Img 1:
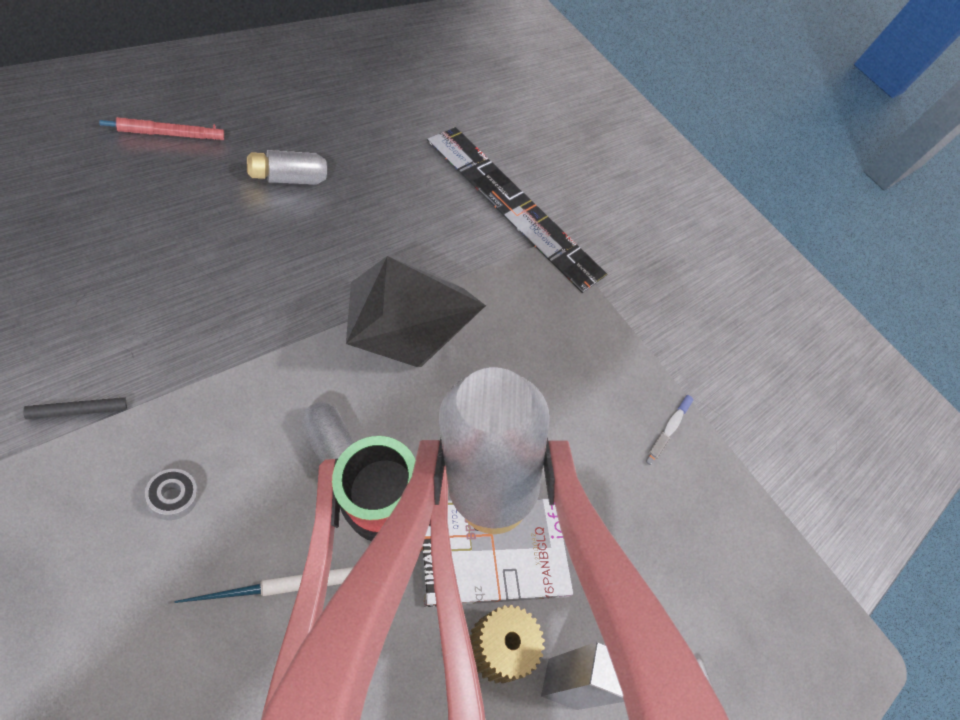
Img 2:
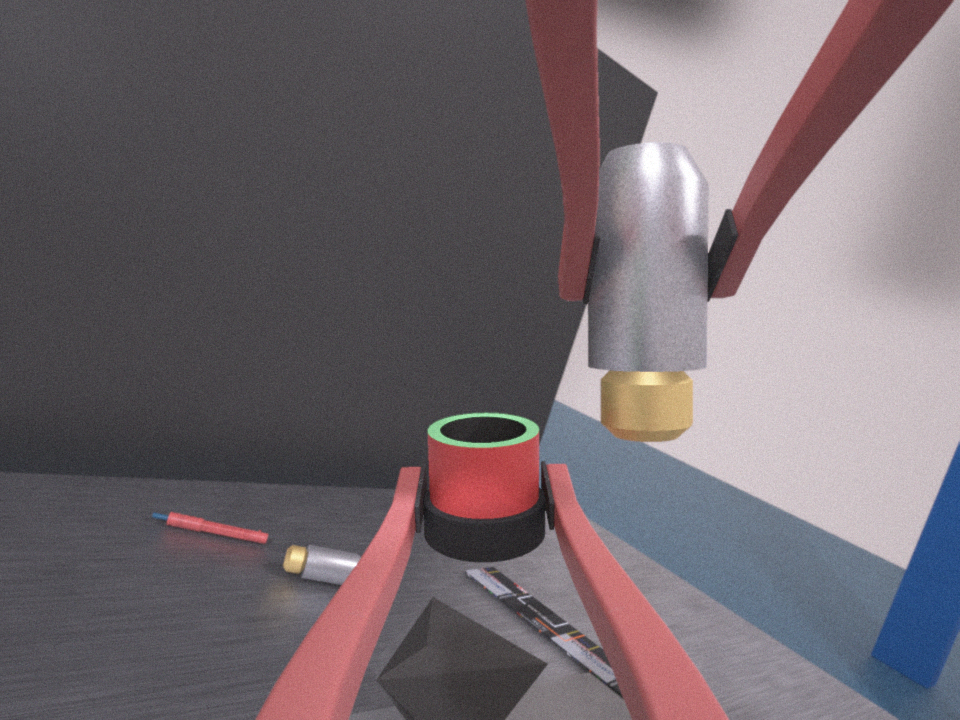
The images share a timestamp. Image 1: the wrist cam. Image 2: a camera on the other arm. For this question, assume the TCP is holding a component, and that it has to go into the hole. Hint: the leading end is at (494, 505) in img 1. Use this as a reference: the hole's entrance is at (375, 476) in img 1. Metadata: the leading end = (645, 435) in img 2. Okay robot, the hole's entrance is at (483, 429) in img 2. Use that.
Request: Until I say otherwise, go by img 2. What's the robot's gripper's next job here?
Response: Swing the component's back end 7 degrees closer to the camera, pivoting on its leading end. Shift the component 33 mm left and 4 mm farther from the camera. Then push it straight in.
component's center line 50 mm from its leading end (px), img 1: (494, 413)
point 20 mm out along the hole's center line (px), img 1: (362, 453)
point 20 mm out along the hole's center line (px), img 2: (482, 336)
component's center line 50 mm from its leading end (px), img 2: (646, 181)
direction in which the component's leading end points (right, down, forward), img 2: [0.02, 1.00, 0.08]
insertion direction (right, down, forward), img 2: [0.01, 0.98, 0.20]
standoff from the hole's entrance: 1 mm
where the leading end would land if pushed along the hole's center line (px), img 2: (645, 439)
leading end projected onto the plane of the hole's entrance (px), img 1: (494, 506)

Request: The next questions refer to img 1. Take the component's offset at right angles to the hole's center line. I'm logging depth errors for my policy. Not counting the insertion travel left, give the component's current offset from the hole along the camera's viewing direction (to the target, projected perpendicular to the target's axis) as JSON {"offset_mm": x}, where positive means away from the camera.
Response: {"offset_mm": -18}

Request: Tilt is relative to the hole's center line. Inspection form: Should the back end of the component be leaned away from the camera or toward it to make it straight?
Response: The back end should be leaned 7° toward the camera.

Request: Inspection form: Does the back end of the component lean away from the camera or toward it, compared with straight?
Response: The back end leans 7° away from the camera.
